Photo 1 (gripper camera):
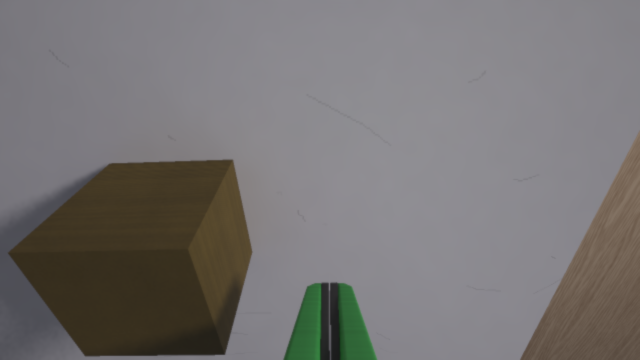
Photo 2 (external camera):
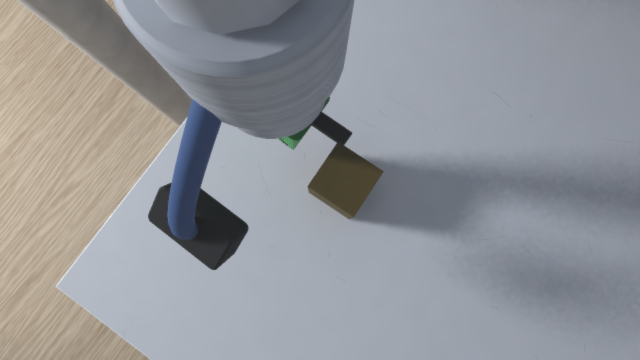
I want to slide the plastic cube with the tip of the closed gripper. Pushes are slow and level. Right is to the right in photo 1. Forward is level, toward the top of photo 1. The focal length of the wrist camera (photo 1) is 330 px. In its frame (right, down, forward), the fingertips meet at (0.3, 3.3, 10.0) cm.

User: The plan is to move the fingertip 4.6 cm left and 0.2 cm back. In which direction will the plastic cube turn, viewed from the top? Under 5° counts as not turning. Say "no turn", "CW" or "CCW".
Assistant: no turn

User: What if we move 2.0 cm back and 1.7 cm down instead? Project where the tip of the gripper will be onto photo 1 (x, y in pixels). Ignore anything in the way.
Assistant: (328, 289)

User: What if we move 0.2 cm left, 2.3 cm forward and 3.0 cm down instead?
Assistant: (322, 172)
